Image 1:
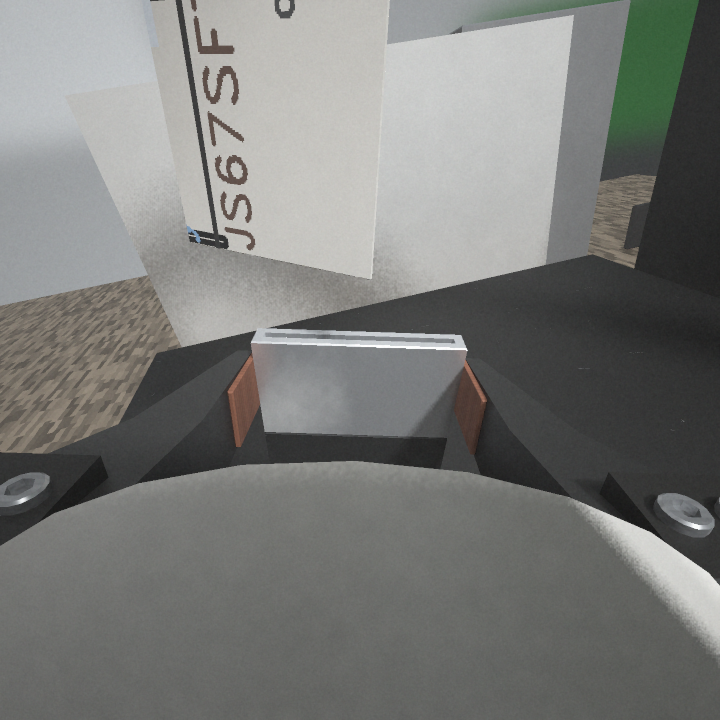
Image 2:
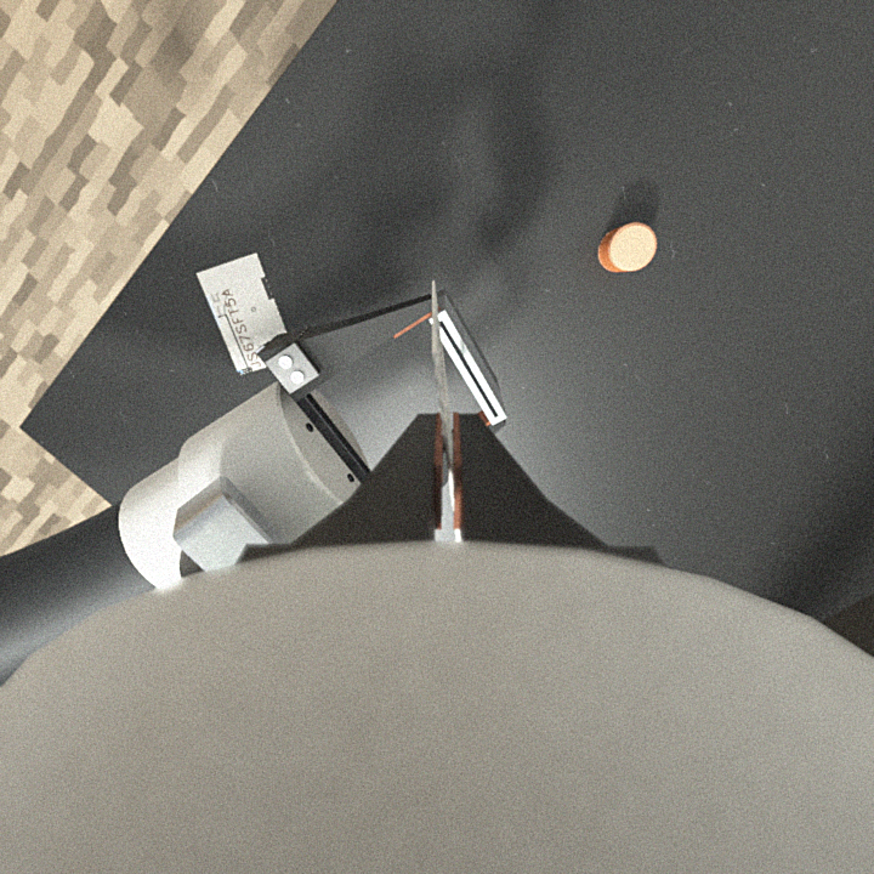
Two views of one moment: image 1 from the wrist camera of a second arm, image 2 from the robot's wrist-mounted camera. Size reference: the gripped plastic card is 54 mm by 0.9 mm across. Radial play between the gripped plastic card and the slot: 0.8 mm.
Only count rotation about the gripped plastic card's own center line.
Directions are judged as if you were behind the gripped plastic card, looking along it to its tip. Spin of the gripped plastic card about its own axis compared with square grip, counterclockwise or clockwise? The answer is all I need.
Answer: Counterclockwise
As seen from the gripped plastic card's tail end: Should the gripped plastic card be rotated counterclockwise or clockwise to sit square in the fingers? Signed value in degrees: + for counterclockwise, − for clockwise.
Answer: -6
